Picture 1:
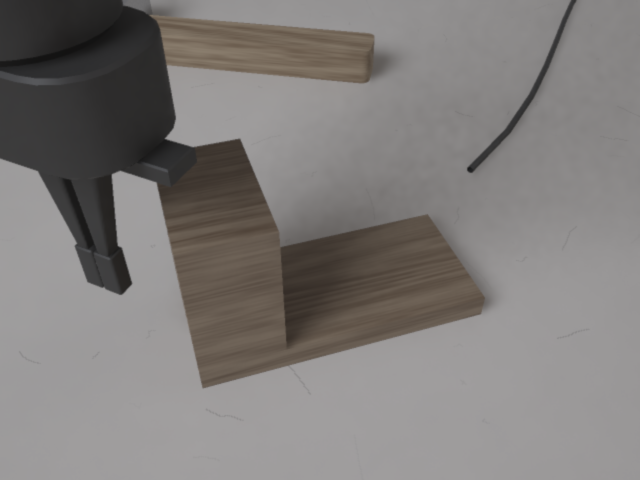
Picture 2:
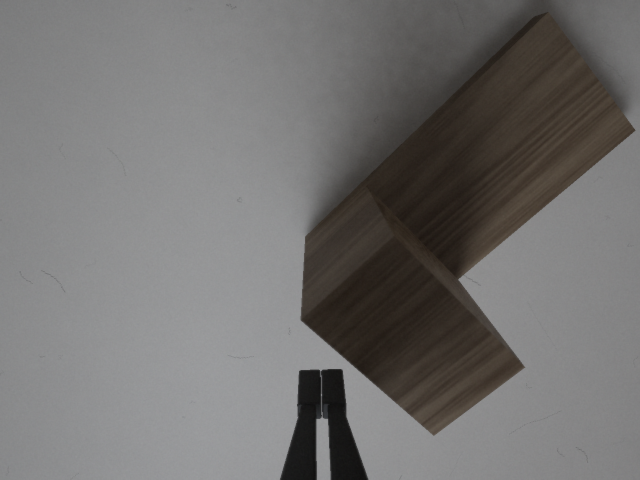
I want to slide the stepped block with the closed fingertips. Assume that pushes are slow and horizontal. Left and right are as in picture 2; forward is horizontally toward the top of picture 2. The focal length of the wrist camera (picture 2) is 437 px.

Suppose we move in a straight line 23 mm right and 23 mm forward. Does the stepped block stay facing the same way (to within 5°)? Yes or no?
Yes

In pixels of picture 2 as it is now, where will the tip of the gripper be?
(384, 322)
